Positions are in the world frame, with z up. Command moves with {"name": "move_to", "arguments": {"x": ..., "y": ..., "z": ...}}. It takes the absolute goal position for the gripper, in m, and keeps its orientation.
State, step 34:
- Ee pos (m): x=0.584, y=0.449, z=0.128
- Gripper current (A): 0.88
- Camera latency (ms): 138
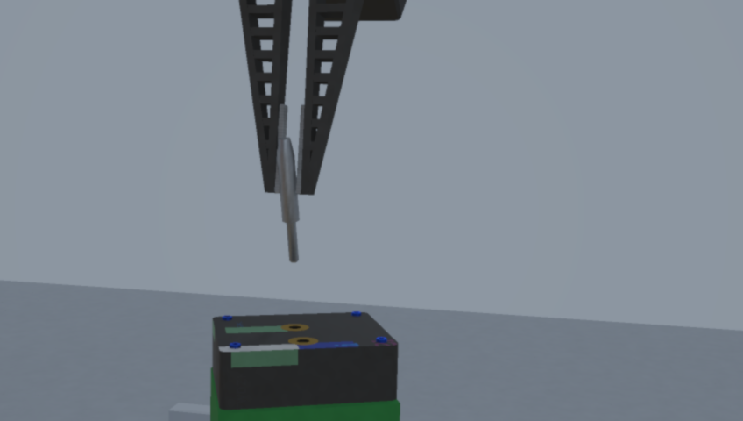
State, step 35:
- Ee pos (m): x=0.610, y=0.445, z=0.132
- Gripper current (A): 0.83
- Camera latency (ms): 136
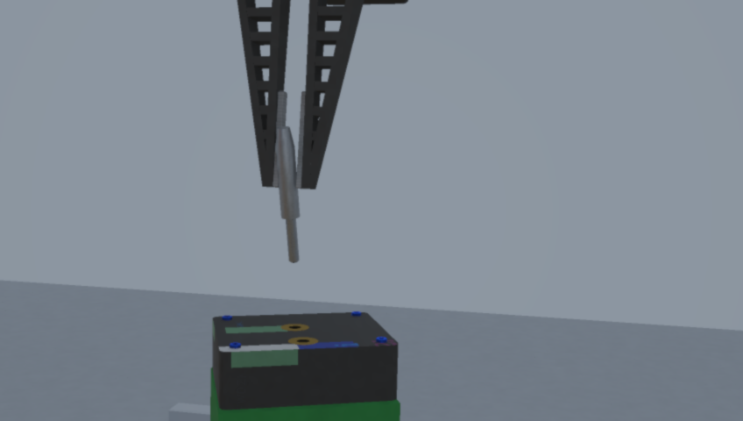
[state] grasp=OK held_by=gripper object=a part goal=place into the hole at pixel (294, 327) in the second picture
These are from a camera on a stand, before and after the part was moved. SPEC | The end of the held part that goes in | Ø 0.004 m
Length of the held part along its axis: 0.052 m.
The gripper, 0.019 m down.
{"name": "move_to", "arguments": {"x": 0.610, "y": 0.445, "z": 0.113}}
